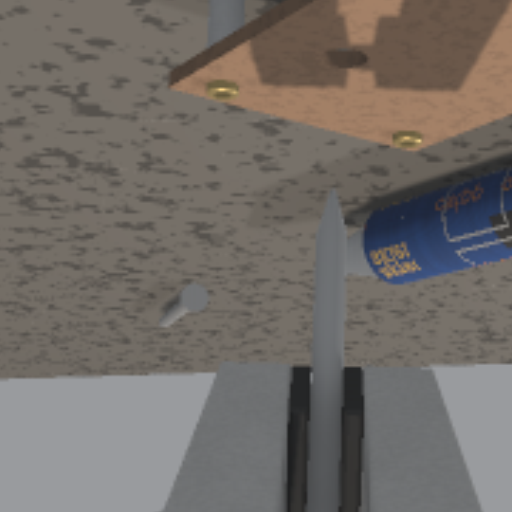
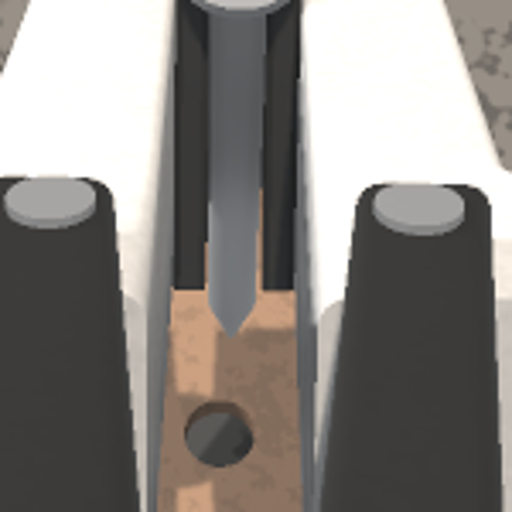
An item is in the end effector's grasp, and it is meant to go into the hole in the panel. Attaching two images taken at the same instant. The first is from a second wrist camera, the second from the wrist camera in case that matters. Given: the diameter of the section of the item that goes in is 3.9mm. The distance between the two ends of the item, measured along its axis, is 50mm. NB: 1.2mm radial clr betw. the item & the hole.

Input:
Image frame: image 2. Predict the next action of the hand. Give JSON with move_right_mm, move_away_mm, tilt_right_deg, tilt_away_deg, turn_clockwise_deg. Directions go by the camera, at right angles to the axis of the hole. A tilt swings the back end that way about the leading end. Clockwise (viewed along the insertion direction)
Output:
{"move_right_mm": -0.8, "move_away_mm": 0.0, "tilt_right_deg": 0, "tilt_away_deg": 0, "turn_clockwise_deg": 0}
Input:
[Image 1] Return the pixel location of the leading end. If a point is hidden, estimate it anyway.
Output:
x=333, y=189
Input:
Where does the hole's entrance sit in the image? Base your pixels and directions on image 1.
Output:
x=343, y=58
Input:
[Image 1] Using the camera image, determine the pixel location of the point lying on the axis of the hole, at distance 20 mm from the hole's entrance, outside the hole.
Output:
x=339, y=208
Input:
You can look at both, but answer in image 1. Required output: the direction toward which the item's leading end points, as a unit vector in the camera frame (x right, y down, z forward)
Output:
[0.03, -0.97, 0.24]
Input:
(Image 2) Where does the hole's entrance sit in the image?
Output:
x=219, y=433
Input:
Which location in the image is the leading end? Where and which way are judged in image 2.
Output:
x=230, y=334
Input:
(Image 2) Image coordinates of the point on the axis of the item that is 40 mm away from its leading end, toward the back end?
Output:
x=238, y=49
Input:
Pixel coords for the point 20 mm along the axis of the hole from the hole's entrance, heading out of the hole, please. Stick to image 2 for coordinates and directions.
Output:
x=220, y=320
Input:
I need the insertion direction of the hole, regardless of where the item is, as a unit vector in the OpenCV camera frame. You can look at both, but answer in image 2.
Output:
[-0.01, 0.71, 0.71]
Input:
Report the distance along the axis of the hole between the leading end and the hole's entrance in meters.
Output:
0.018 m
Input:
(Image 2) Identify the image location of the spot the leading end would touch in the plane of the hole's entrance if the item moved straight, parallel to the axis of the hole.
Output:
x=229, y=433
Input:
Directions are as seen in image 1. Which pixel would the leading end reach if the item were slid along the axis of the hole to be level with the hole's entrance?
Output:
x=337, y=58
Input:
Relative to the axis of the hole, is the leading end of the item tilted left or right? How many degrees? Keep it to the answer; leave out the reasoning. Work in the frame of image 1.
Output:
right, 0.3°
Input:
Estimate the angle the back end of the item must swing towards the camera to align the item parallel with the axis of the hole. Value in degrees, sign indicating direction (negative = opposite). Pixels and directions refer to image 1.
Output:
-0.1
